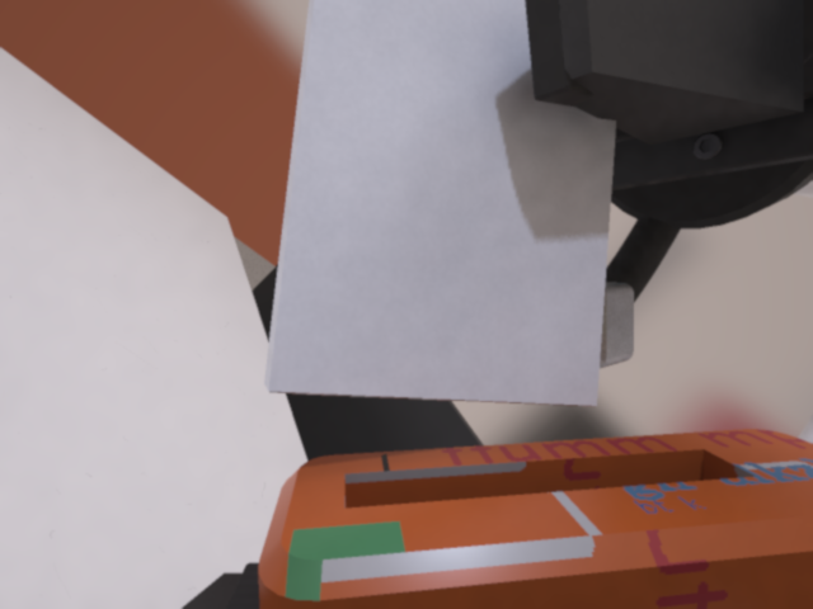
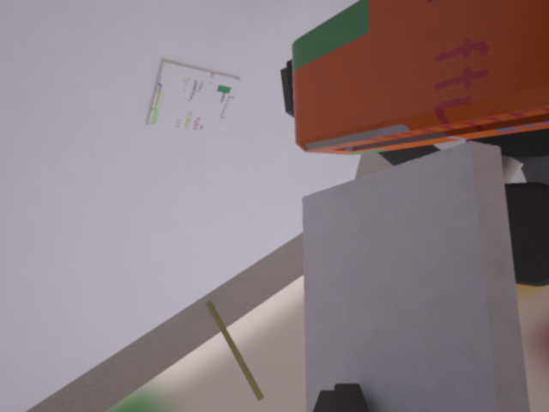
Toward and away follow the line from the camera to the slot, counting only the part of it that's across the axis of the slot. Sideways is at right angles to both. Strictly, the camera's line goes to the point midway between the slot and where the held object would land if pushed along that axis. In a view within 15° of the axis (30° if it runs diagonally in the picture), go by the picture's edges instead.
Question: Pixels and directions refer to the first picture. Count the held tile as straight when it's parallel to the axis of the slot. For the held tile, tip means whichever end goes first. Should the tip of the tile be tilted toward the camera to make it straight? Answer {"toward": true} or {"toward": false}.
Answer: {"toward": false}
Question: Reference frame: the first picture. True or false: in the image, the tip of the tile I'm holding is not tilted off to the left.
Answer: False
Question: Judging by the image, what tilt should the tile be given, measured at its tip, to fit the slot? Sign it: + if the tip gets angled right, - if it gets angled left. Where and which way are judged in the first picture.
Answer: 5°
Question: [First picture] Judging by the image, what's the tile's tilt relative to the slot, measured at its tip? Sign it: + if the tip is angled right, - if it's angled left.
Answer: -5°
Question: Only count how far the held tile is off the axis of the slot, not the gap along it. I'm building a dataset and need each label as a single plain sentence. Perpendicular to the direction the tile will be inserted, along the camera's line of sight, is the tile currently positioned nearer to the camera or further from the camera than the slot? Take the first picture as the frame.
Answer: It is positioned further from the camera.
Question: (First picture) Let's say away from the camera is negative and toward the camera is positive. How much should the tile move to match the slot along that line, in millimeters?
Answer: +5 mm
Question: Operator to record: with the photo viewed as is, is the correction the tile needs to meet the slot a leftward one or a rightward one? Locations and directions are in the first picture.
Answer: Rightward
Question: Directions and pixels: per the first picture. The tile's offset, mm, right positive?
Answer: -14 mm
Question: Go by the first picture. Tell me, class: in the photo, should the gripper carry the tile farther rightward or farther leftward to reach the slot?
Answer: It should carry it farther rightward.
